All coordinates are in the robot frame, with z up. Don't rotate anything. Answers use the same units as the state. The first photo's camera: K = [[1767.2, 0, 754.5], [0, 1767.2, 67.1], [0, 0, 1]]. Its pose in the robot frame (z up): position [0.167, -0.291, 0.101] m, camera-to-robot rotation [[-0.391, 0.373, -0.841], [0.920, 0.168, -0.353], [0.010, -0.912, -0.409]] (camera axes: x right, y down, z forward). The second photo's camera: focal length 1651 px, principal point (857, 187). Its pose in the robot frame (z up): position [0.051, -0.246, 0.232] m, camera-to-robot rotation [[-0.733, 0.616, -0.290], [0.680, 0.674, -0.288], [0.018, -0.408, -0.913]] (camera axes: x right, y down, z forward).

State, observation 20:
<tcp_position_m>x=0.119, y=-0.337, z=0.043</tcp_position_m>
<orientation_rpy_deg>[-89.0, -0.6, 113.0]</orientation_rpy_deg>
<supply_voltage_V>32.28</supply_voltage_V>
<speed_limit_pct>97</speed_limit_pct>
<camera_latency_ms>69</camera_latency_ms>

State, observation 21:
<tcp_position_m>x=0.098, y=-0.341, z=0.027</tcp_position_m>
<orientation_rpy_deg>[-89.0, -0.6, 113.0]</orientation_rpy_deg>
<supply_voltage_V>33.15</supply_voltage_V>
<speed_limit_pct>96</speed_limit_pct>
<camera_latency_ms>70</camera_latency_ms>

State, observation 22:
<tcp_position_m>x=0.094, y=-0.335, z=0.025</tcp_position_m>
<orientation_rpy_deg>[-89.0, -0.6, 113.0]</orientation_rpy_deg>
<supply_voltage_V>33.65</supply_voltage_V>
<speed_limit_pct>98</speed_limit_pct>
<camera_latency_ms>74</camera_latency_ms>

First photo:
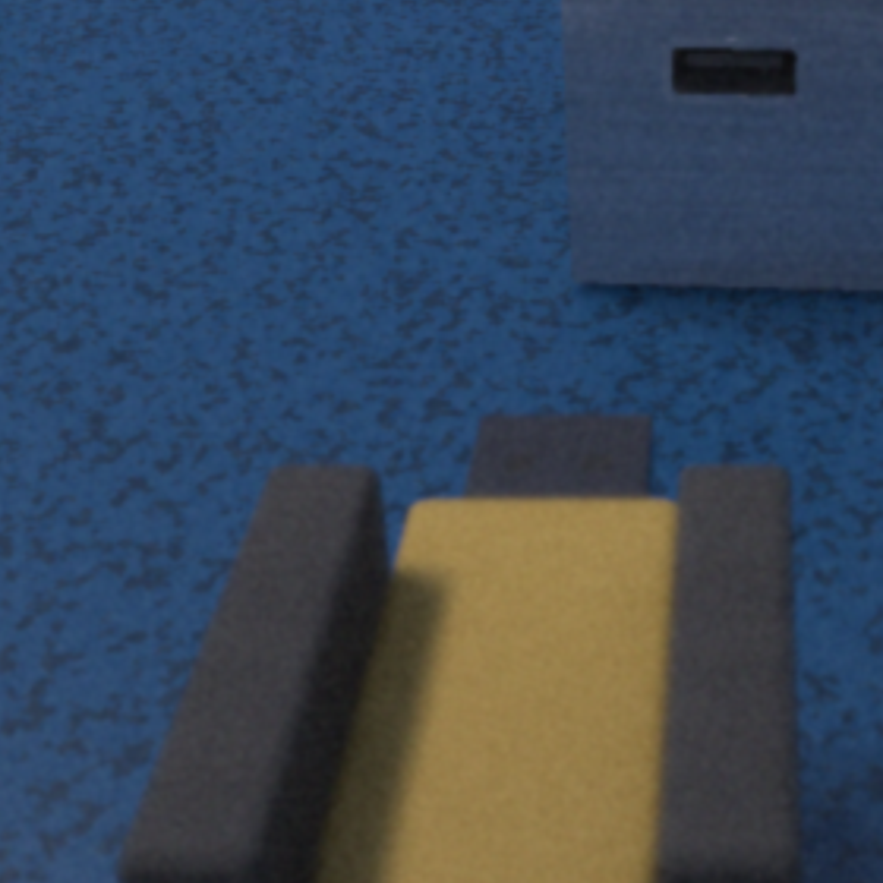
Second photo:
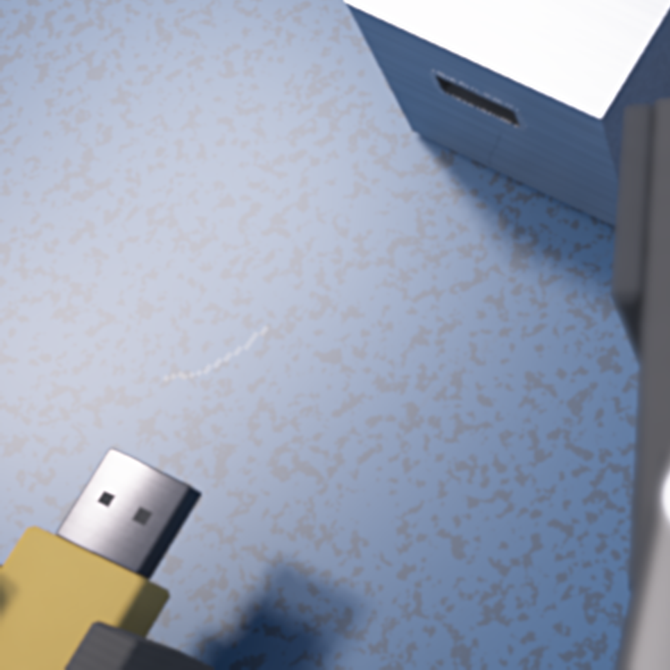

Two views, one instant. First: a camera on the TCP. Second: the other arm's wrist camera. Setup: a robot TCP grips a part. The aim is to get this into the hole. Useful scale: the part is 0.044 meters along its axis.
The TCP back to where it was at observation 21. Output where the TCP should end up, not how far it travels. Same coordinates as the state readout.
x=0.098, y=-0.341, z=0.027

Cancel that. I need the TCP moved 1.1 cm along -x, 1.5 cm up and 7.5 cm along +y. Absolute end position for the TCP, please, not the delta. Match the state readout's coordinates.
x=0.083, y=-0.260, z=0.040

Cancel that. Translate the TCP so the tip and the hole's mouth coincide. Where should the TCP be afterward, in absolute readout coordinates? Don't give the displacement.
x=0.032, y=-0.349, z=0.025
